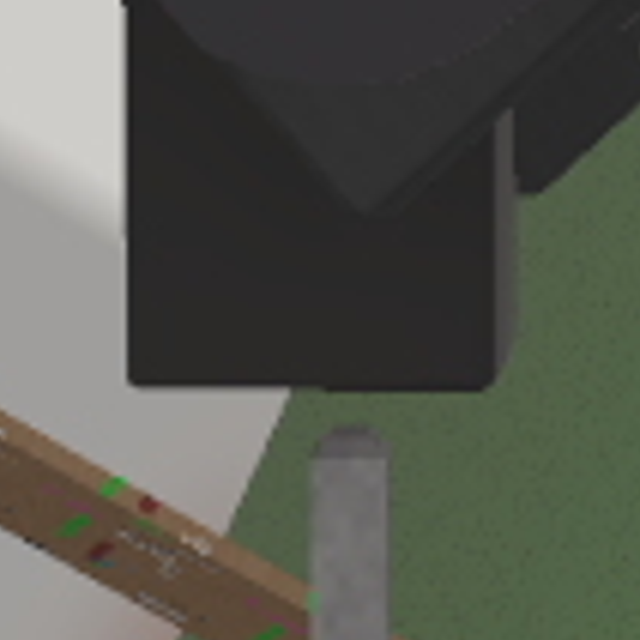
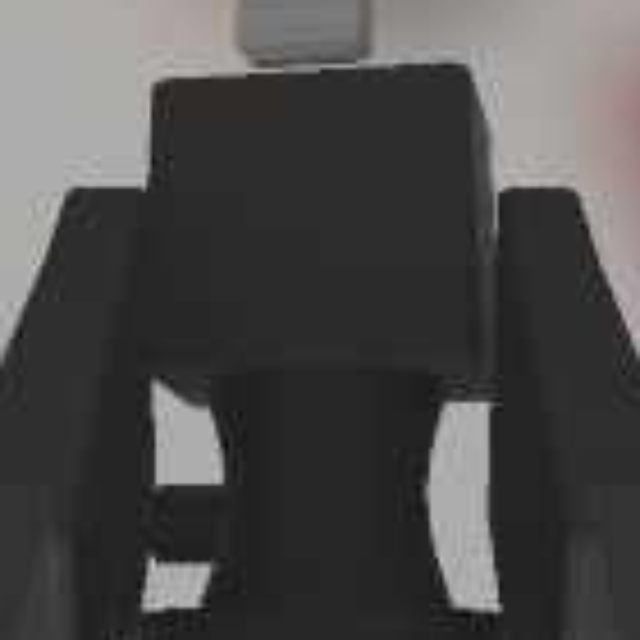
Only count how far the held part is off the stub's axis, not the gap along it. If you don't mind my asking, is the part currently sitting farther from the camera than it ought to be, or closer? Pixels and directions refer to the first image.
closer
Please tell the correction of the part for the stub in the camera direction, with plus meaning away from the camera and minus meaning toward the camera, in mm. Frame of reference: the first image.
+1.7 mm
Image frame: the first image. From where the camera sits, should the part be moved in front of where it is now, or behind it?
behind
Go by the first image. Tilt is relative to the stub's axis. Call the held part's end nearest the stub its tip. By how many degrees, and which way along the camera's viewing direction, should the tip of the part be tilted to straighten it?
2° toward the camera
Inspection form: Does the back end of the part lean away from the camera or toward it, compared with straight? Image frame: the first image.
The back end leans 2° toward the camera.
